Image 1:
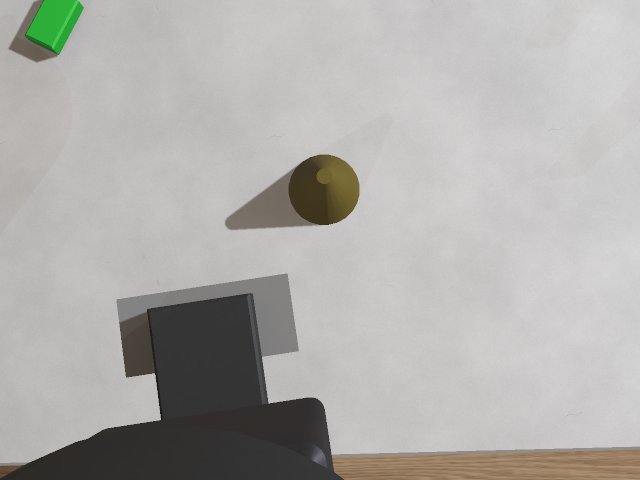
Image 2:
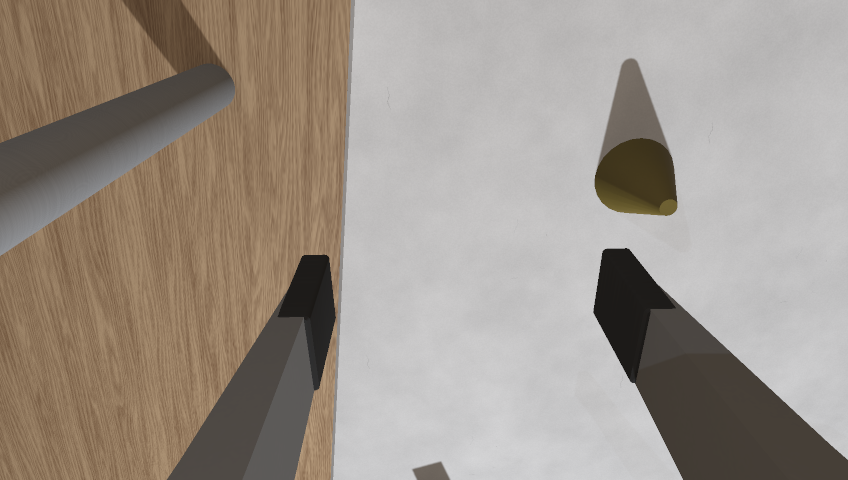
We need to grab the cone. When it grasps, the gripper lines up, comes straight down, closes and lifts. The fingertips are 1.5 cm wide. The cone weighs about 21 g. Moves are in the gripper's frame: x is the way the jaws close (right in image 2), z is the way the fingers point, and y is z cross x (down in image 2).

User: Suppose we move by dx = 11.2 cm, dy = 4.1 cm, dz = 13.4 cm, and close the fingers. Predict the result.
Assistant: It's held firmly, and lifts cleanly.

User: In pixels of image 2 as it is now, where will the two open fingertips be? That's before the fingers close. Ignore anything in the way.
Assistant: (604, 210) and (726, 207)
